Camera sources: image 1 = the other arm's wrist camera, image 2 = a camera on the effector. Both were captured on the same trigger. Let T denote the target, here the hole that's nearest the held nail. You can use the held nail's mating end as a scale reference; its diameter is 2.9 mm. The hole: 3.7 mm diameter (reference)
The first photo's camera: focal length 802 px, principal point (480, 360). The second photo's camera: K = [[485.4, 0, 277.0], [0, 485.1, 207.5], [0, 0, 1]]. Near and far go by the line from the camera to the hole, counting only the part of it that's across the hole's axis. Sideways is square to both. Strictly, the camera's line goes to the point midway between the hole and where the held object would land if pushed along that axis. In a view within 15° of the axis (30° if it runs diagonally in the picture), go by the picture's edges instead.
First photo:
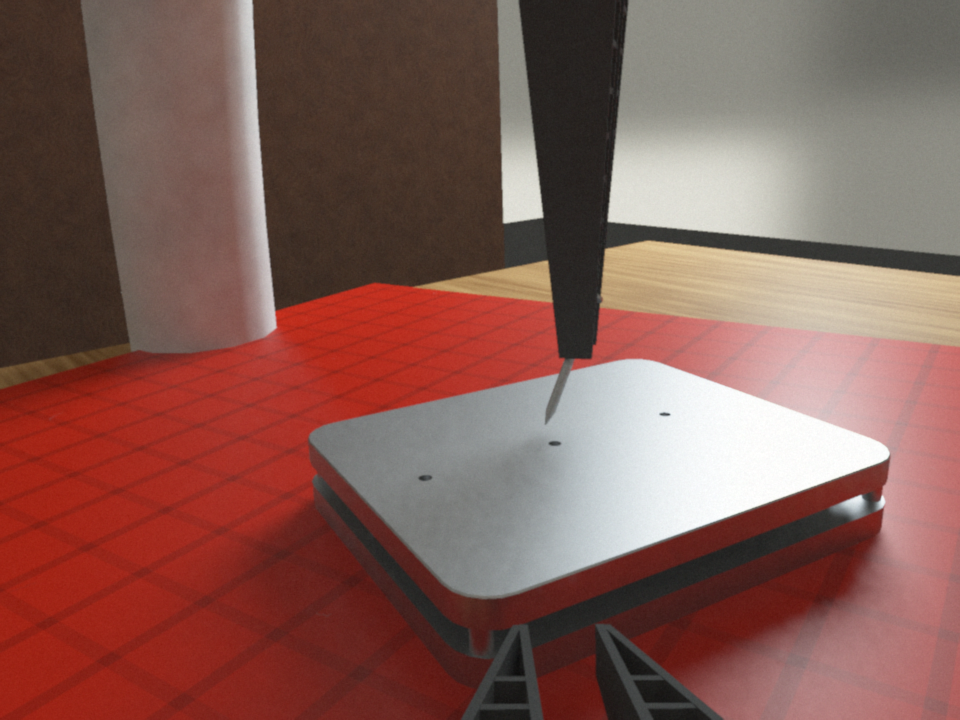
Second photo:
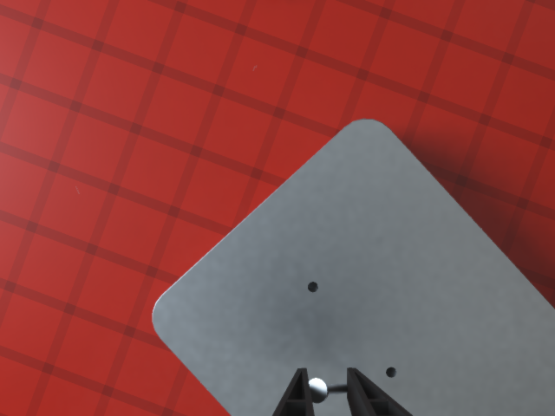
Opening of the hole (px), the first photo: (554, 443)
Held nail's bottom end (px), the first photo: (545, 424)
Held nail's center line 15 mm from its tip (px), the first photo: (562, 377)
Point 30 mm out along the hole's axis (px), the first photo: (553, 341)
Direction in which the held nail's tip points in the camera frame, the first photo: [-0.36, 0.92, -0.16]
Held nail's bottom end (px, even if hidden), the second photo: (369, 386)
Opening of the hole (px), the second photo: (391, 372)
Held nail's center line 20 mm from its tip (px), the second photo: (347, 388)
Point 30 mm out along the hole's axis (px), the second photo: (414, 409)
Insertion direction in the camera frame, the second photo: [0.01, -0.01, 1.00]
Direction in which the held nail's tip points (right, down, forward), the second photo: [0.51, 0.27, 0.82]
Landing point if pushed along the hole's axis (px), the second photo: (368, 383)
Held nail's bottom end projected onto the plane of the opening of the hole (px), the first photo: (545, 432)
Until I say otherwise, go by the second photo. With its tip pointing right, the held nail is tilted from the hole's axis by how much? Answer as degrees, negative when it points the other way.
18
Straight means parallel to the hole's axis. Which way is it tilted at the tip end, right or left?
right
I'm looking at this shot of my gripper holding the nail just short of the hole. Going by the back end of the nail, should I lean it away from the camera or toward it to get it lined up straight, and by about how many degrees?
Away from the camera, 31°
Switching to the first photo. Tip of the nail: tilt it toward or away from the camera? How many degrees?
Away, 29°
